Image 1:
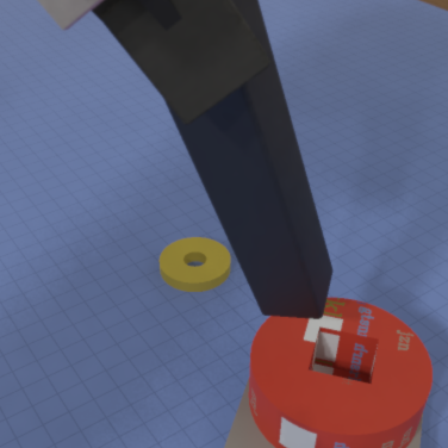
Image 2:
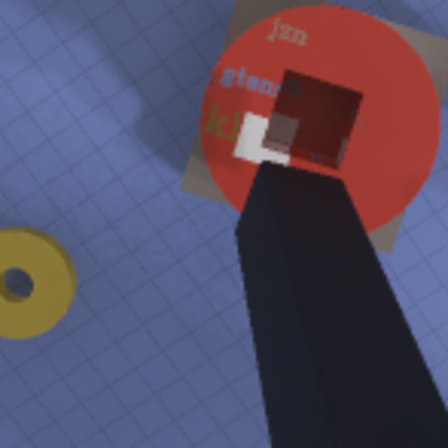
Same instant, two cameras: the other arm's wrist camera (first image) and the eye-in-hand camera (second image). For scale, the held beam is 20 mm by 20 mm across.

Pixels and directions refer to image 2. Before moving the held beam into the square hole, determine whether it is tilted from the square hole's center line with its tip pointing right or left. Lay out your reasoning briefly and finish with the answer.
Tip at (289, 207)
50 mm back along its center line: (333, 354)
If it were straight, that would be at (282, 274)
The difference has a component of 51.0 px right
At about 6.1 px/mm, that's 51.0 / 6.1 = 8.4 mm
Its tail end leans asin(8.4 / 50) = 10° that way, so its tip points left
Answer: Left
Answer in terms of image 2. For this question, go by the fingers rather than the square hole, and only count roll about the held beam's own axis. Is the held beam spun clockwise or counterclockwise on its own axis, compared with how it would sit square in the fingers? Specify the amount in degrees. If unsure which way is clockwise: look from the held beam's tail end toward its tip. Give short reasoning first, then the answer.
Across its tip, its midline runs from (246, 197) to (330, 217)
Square in the fingers, that would run from (244, 215) to (332, 200)
So it's rolled about 25° clockwise
Answer: Clockwise, 25°
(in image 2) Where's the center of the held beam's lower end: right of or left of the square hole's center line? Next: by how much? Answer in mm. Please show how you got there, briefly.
Tip at (289, 207), square hole at (312, 120)
Gap along the axis ≈ 24.2 mm
Pushed straight in, it lands at (291, 187)
Its miss has a component of 21.1 px left
Scale that way ≈ 3.95 px/mm
Offset = 21.1 / 3.95 = 5.3 mm
Answer: Left, 5.3 mm
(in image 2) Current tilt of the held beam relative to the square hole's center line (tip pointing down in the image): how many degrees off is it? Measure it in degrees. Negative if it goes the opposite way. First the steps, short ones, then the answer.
Tip at (289, 207)
50 mm back along its center line: (333, 354)
If it were straight, that would be at (282, 274)
The difference has a component of 86.6 px down in the image
At about 5.81 px/mm, that's 86.6 / 5.81 = 14.9 mm
Its tail end leans asin(14.9 / 50) = 17° that way, so its tip points up in the image
Answer: -17
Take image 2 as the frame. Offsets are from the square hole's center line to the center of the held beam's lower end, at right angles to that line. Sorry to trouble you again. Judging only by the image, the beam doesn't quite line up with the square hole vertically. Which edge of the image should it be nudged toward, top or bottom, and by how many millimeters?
Top, 17.3 mm
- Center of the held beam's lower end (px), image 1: (297, 291)
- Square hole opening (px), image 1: (344, 354)
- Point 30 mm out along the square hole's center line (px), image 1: (356, 288)
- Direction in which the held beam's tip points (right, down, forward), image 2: [-0.17, -0.43, 0.89]
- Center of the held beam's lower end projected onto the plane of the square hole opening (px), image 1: (292, 342)
